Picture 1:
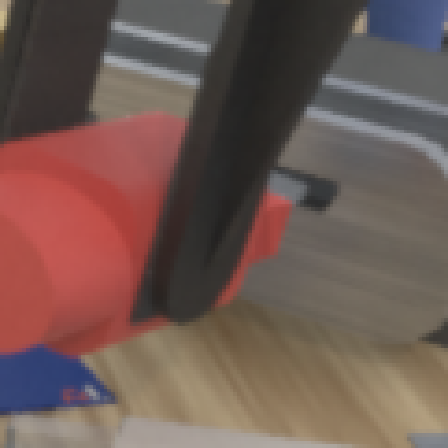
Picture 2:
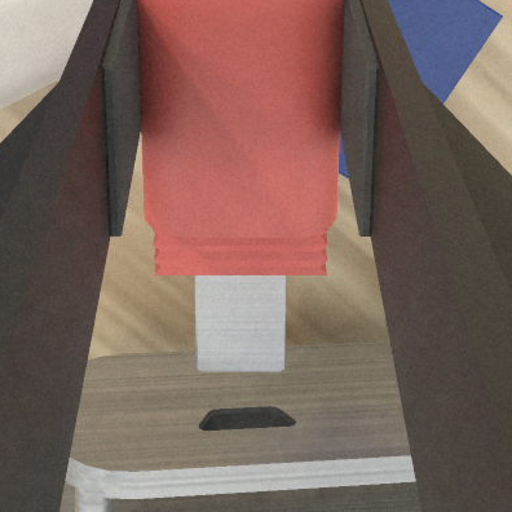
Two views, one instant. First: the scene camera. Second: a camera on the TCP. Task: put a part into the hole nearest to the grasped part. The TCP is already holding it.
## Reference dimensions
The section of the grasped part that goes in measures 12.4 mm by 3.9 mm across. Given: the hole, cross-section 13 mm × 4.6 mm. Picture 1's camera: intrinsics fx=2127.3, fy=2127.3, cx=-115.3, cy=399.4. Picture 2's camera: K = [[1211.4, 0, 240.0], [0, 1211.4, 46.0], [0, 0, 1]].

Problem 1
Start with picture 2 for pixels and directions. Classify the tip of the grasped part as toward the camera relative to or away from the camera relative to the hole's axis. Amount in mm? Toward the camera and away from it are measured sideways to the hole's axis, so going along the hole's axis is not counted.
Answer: toward, 4.3 mm

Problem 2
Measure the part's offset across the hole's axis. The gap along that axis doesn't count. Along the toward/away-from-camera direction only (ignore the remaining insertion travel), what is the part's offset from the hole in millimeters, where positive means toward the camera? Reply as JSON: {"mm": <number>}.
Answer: {"mm": 4.3}
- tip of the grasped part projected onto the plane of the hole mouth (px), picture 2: (238, 433)
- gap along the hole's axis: 11.0 mm
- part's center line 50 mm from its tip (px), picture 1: (93, 235)

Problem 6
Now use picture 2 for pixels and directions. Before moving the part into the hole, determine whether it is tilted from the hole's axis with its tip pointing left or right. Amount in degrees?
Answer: right, 1°

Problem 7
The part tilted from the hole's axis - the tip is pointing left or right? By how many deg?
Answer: right, 1°
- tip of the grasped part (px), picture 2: (240, 363)
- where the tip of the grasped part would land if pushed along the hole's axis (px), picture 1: (311, 166)
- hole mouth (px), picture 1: (298, 188)
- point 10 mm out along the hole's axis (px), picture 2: (247, 355)
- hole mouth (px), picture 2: (245, 417)
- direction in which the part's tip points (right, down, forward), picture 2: [0.00, 0.93, 0.36]

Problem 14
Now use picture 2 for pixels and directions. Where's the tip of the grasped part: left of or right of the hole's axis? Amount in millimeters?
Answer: left, 1.0 mm

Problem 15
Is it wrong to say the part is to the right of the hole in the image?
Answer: Yes
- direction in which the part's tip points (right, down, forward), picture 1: [0.62, -0.21, 0.76]

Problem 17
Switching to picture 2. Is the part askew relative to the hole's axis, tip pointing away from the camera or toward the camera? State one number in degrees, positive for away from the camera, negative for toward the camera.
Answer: +7
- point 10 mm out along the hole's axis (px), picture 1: (264, 204)
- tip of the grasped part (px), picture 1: (273, 184)
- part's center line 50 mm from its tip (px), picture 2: (240, 26)

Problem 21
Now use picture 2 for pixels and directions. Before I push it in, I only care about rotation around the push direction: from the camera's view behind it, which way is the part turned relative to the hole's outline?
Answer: Clockwise

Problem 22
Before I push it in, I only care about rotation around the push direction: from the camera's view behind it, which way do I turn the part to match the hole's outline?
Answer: Counterclockwise

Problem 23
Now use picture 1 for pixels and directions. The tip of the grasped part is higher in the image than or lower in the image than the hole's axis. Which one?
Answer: higher

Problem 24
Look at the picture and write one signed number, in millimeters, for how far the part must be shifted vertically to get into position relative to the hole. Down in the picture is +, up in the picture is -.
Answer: +2.3 mm

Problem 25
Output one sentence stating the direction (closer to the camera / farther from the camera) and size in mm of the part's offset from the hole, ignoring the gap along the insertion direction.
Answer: The part is 3.8 mm closer to the camera.

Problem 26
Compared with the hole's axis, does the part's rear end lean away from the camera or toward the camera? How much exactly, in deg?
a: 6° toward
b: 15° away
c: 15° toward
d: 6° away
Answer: a

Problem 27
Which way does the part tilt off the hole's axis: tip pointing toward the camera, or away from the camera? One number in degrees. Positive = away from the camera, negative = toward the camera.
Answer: +6
